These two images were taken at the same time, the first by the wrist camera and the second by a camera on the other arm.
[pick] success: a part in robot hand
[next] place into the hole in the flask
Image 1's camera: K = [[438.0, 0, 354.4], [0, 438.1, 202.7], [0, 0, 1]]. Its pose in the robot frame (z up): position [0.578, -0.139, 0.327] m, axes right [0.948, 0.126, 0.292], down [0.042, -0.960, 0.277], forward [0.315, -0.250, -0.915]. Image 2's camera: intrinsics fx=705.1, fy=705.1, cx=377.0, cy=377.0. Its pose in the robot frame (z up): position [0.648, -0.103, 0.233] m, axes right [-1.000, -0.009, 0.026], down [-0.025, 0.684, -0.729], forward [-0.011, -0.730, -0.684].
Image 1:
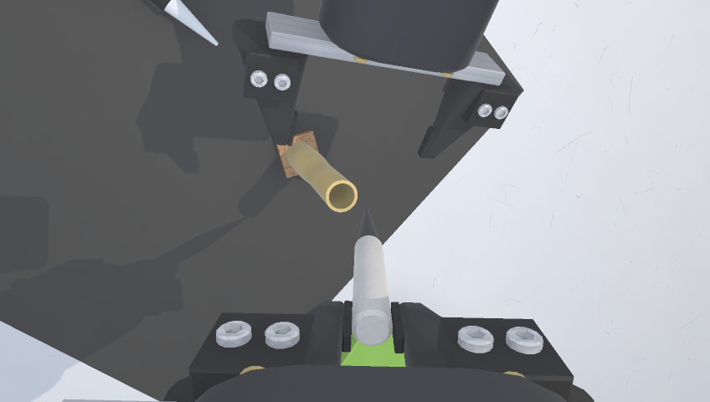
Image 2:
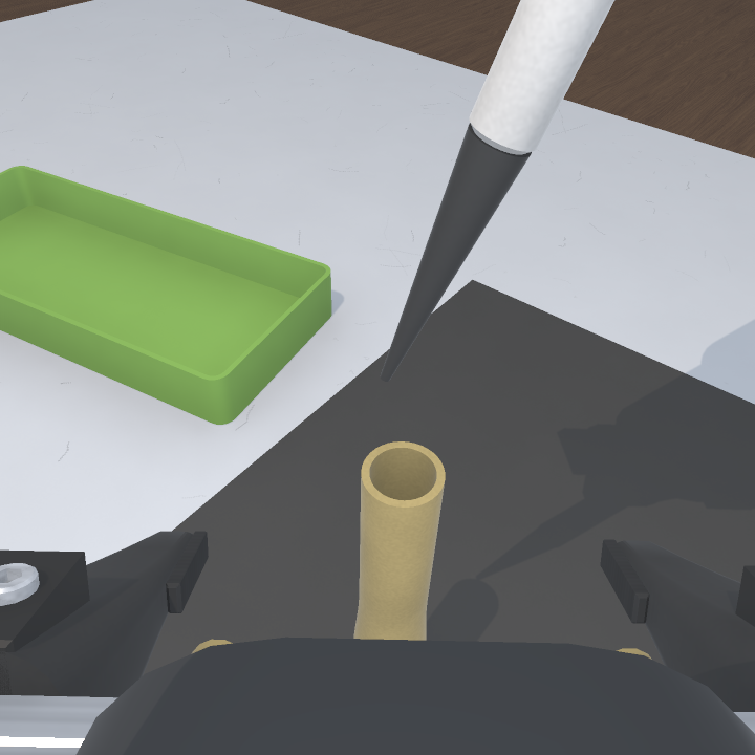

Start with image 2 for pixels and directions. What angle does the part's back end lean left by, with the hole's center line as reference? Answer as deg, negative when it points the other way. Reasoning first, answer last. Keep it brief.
Tip at [385, 377]
50 mm back along its center line: [519, 99]
If it were straight, that would be at [398, 79]
The difference has a component of 122.9 px right
At about 8.09 px/mm, that's 122.9 / 8.09 = 15.2 mm
Its back end leans asin(15.2 / 50) = 18° that way, so its tip points left
Answer: -18
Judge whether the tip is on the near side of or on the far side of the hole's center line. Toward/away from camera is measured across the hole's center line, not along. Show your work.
Image 2: tip at [385, 377], hole at [403, 473]
Image 1: tip at [367, 210], hole at [341, 196]
Let g be the gap along the axis, d the offset away from image 2's camera, and s the offset to the right in image 2
s ≈ -4.4 mm
In image 2 it looks 15.8 mm out along the axis: 0.63 g + 0.77 d + 0.02 s = 15.8
In image 1 it looks -3.3 mm across the axis (down is positive): 0.8 d + 0.6 s = -3.3
Solving: g = 26.2 mm, d = -0.8 mm
Answer: near side
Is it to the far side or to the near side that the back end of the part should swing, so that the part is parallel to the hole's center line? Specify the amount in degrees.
near side, 2°
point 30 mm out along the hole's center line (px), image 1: [360, 214]
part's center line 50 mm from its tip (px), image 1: [368, 253]
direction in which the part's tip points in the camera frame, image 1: [0.01, -0.27, 0.96]
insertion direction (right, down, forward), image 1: [-0.29, -0.28, 0.92]
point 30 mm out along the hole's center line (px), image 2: [412, 359]
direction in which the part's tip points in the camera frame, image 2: [-0.33, 0.70, 0.63]
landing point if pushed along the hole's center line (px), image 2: [380, 474]
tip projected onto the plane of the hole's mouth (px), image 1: [350, 195]
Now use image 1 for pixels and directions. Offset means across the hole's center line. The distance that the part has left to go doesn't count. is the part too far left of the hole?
no
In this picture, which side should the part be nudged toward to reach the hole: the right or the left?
It should be nudged toward the left.
